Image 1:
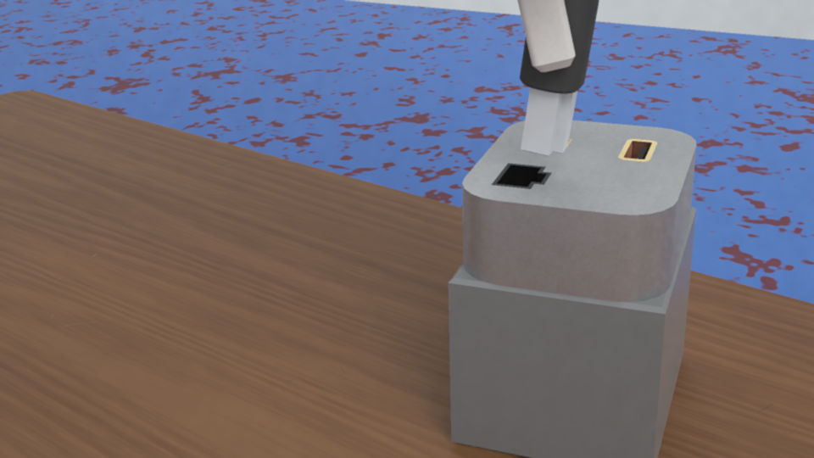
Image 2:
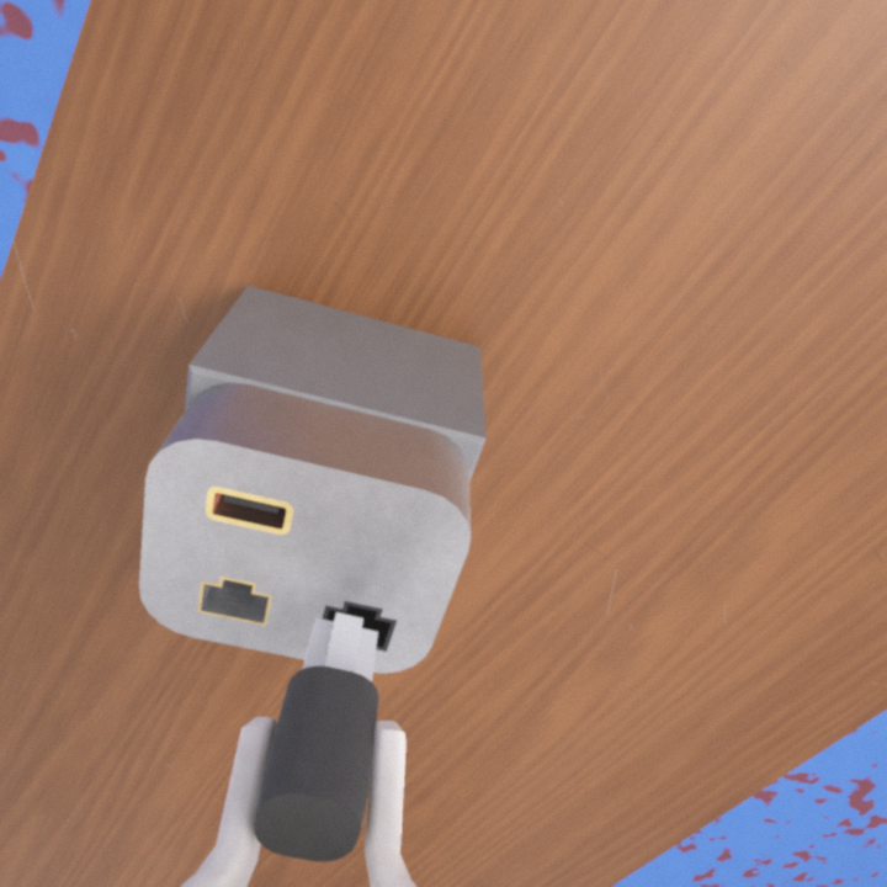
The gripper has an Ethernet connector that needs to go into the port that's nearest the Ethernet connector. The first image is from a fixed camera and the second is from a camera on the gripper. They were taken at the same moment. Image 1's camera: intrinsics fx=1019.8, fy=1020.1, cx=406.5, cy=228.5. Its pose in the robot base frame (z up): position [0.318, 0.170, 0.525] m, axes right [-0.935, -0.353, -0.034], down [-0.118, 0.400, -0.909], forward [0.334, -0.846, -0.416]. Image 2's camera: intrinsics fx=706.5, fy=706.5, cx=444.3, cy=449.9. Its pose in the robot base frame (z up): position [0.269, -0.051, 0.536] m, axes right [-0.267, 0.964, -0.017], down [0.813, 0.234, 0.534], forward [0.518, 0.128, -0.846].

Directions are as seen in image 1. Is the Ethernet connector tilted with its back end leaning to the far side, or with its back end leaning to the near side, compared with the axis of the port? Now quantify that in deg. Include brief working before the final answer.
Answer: Tip at [541, 145]
30 mm back along its center line: [562, 15]
If it were straight, that would be at [544, 13]
The difference has a component of 0.7 px to the near side
At about 1.06 px/mm, that's 0.7 / 1.06 = 0.7 mm
Its back end leans asin(0.7 / 30) = 1° that way, so its tip points to the far side
Answer: near side, 1°
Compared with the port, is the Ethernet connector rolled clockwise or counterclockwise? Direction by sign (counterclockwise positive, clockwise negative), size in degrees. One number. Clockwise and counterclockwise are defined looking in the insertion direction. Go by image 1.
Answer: -1
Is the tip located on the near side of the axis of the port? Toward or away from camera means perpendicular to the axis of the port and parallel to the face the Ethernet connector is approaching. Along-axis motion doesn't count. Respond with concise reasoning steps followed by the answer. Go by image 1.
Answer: Image 1: tip at [541, 145], port at [519, 175]
Image 2: tip at [343, 637], port at [356, 628]
Let g be the gap along the axis, d the offset away from image 1's camera, and s the offset to the right in image 1
s ≈ 4.9 mm
In image 1 it looks 6.9 mm out along the axis: 0.93 g + 0.37 d = 6.9
In image 2 it looks -2.2 mm across the axis (right is positive): -0.99 d - 0.16 s = -2.2
Solving: g = 6.9 mm, d = 1.4 mm
Answer: no
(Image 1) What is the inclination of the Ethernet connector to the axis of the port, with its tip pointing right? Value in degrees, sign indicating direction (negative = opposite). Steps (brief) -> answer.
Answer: Tip at [541, 145]
30 mm back along its center line: [562, 15]
If it were straight, that would be at [544, 13]
The difference has a component of 18.6 px right
At about 4.71 px/mm, that's 18.6 / 4.71 = 3.9 mm
Its back end leans asin(3.9 / 30) = 7° that way, so its tip points left
Answer: -7
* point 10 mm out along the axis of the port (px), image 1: [519, 134]
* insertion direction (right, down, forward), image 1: [0.03, 0.91, 0.42]
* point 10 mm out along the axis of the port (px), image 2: [350, 669]
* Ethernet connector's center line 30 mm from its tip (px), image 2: [317, 773]
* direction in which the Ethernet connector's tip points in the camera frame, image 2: [-0.01, -0.42, 0.91]
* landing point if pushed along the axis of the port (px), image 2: [348, 610]
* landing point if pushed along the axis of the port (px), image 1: [540, 173]
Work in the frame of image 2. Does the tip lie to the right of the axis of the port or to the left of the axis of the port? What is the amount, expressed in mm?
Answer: left, 2.2 mm
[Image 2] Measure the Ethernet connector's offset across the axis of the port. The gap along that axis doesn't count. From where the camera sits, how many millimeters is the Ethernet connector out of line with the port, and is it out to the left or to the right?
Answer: 2.2 mm, to the left
